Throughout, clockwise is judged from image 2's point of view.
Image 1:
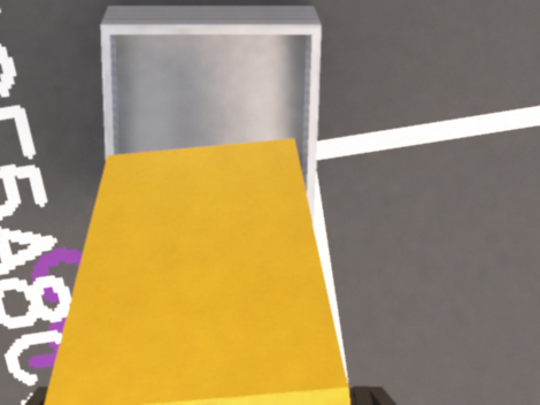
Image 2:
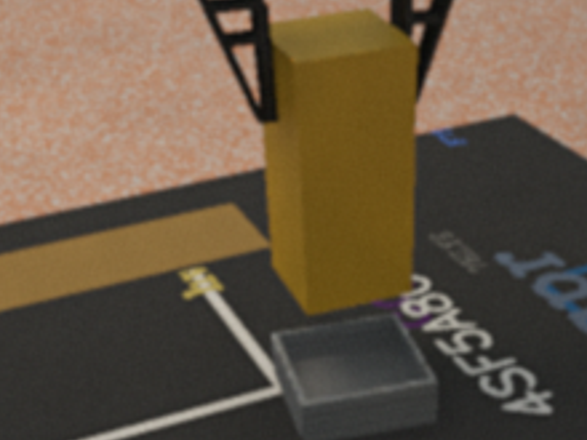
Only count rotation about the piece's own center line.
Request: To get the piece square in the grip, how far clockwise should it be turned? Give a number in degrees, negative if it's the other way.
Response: 6
